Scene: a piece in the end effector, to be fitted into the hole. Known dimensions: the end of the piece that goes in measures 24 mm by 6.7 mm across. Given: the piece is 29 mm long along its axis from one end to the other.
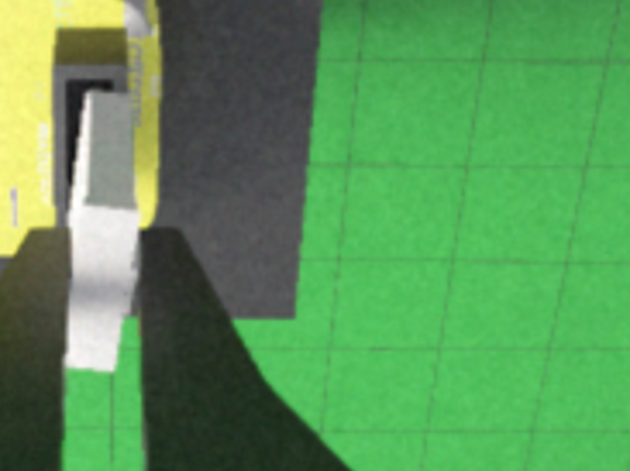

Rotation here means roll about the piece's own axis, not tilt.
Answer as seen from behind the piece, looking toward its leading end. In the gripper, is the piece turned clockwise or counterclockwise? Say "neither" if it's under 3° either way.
Clockwise
